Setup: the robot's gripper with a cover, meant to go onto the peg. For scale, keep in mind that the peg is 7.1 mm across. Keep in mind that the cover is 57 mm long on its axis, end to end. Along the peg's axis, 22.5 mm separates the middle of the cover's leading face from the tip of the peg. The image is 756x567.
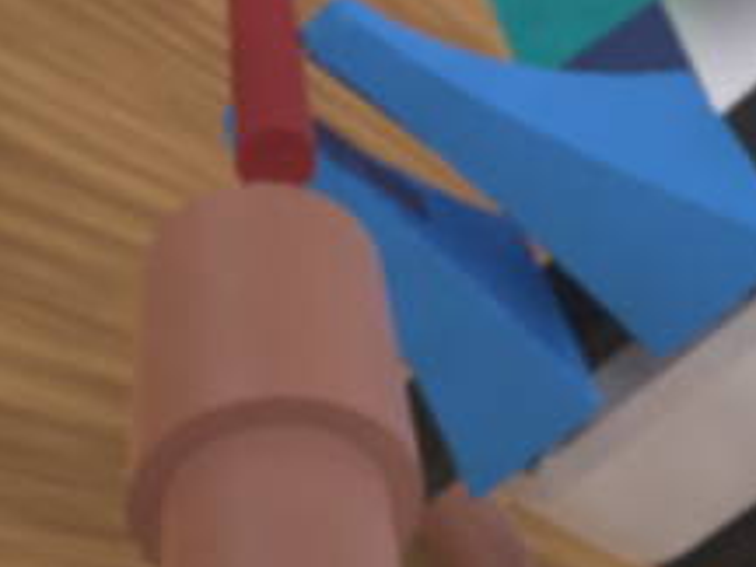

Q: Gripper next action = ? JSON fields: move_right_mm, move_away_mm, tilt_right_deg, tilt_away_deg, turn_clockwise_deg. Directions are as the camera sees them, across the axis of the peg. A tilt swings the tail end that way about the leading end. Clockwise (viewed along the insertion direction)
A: {"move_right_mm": 2.0, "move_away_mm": 3.6, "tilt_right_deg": 0, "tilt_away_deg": 0, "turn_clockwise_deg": 0}
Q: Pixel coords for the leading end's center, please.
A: (260, 284)
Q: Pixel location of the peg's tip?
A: (276, 163)
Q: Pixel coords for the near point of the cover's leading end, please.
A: (251, 180)
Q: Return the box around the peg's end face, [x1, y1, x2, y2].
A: [235, 127, 317, 198]
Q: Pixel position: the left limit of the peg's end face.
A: (235, 167)
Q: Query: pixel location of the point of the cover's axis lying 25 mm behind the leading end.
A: (278, 540)
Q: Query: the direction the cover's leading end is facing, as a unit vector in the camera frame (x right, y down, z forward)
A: [-0.08, -0.61, 0.79]
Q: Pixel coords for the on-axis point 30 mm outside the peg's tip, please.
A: (297, 387)
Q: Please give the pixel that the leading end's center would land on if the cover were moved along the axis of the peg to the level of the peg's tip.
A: (250, 129)
